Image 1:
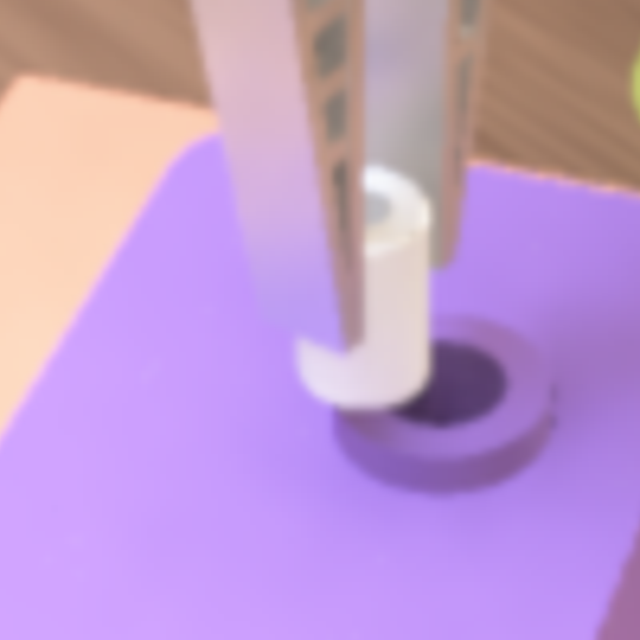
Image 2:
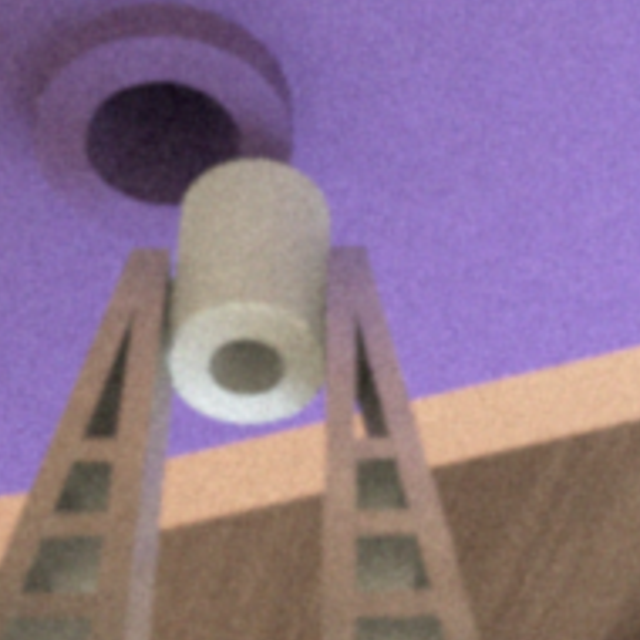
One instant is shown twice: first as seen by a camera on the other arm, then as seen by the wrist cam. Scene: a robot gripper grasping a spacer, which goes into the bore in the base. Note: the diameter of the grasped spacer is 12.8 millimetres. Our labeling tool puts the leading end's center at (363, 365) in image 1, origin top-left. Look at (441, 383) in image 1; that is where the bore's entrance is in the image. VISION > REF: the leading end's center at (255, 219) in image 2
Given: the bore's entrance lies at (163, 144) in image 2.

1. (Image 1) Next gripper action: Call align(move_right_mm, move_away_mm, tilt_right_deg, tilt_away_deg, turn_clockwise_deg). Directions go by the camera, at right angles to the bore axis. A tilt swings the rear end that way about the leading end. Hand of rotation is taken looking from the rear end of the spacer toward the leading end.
align(7.7, 4.2, -2, 0, 0)
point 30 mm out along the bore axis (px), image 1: (432, 133)
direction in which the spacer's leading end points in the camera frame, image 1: [-0.06, 0.63, 0.77]
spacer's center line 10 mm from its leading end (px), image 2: (251, 295)
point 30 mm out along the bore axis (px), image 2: (144, 386)
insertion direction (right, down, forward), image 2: [-0.03, -0.68, 0.73]
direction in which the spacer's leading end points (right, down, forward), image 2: [-0.01, -0.67, 0.75]
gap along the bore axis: 6.1 mm
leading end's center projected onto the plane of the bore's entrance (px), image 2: (256, 175)
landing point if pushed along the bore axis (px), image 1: (366, 412)
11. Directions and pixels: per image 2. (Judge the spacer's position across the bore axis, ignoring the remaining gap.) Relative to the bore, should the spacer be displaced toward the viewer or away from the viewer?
Toward the viewer
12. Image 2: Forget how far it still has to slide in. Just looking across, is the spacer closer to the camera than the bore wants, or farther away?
farther away
